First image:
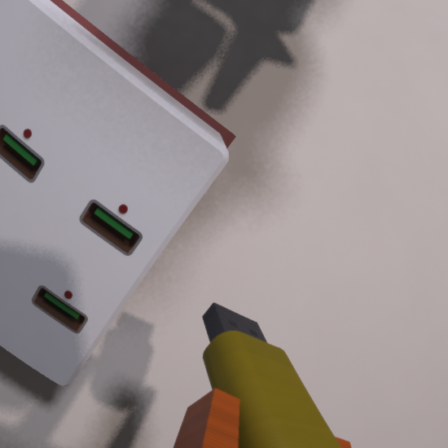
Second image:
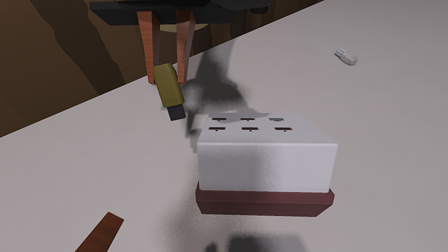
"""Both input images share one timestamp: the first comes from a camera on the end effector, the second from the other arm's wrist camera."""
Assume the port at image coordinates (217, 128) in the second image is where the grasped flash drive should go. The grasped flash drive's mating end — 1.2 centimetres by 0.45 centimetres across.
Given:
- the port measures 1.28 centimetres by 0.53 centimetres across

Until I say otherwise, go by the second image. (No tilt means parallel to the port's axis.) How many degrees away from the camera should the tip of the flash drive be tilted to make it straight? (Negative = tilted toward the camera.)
3°
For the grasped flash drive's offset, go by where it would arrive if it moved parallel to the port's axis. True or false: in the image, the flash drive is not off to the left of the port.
False
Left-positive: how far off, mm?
30.7 mm
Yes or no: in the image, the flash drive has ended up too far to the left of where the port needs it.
Yes
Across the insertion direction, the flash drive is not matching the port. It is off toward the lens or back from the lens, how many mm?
Back from the lens, 5.3 mm.
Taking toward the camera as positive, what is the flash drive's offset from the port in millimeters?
-5.3 mm
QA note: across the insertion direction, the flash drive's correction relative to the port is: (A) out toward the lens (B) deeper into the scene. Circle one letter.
A
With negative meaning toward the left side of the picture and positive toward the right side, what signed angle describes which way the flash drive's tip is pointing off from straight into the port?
+11°
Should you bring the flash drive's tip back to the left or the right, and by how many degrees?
The left, 11°
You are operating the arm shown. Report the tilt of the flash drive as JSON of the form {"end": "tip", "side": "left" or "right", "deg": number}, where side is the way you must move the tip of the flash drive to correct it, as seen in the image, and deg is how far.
{"end": "tip", "side": "left", "deg": 11}
